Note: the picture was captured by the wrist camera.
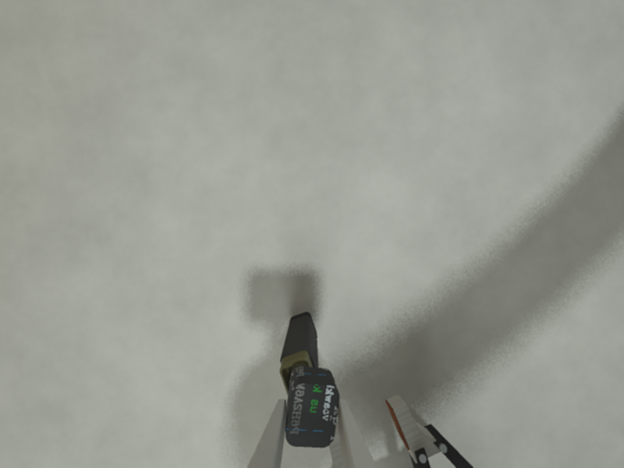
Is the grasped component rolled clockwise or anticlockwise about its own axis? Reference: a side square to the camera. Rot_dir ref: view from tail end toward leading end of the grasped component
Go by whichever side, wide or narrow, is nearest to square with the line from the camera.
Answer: clockwise

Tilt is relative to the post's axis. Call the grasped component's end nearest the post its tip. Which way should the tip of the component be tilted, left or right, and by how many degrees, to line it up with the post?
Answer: Right, 6 degrees

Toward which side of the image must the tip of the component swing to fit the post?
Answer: Right

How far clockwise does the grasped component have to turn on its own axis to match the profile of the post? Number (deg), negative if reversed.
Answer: -27

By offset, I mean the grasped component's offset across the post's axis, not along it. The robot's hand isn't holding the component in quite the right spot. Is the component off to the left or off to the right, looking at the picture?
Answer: It's off to the right.

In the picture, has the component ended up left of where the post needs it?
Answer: No

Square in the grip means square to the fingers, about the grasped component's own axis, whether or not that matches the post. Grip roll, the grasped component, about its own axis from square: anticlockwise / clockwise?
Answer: clockwise

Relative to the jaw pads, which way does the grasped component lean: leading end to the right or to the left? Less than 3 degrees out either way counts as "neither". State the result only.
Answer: left

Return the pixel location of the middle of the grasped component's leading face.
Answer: (309, 393)

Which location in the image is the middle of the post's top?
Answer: (298, 381)

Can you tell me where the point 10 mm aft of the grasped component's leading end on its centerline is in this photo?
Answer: (311, 408)

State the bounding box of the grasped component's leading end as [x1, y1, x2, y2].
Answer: [284, 365, 334, 422]

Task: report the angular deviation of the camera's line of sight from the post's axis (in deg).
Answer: 35 degrees

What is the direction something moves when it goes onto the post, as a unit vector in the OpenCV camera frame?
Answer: [0.00, 0.00, 1.00]

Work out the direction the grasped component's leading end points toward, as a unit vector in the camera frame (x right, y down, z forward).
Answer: [-0.11, 0.04, 0.99]

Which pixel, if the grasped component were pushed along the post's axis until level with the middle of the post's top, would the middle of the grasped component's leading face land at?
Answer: (310, 381)

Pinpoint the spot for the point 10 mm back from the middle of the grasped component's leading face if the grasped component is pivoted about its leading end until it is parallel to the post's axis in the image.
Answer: (309, 409)

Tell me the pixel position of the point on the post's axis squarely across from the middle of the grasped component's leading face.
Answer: (297, 394)

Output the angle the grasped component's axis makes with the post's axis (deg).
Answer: 7 degrees
